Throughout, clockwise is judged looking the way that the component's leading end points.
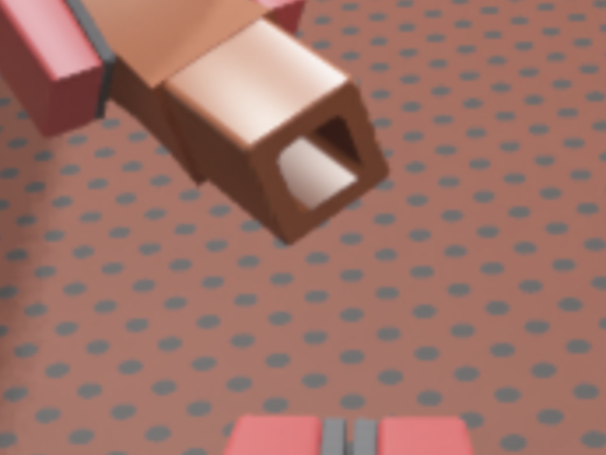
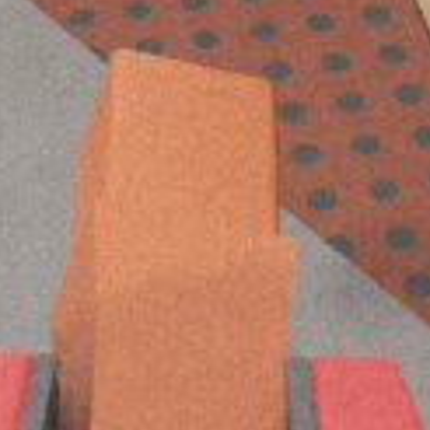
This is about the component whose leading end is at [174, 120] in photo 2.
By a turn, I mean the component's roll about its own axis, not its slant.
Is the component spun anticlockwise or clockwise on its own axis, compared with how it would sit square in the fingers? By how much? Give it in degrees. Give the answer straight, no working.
16.7° clockwise
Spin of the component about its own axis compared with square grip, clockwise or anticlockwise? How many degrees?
16.7° clockwise
